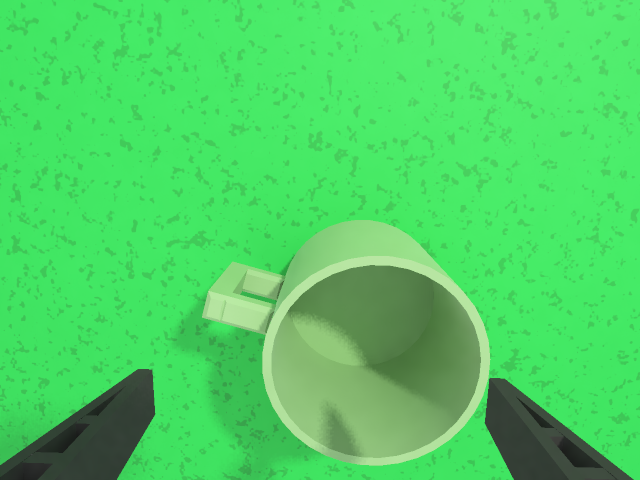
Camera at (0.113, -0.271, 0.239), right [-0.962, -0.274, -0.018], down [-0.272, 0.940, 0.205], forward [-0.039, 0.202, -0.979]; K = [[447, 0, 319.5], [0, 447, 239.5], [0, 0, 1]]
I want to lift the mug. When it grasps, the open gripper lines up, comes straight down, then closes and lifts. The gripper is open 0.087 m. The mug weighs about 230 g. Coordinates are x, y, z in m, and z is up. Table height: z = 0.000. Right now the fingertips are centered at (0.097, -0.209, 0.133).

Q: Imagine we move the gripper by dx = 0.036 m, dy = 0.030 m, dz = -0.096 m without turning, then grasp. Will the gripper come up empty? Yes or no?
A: No

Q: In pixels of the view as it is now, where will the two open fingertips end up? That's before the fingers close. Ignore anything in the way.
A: (143, 319) and (324, 323)

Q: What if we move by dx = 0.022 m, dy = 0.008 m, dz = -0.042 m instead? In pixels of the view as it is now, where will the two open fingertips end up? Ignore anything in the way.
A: (135, 330) and (379, 336)

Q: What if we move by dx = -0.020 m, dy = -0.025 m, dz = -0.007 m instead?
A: (256, 317) and (584, 324)

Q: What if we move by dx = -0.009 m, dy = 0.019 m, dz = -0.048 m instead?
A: (215, 373) and (446, 379)

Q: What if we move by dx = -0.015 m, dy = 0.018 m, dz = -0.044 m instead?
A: (228, 381) and (466, 387)

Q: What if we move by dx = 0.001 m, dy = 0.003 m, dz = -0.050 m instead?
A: (202, 325) and (435, 330)
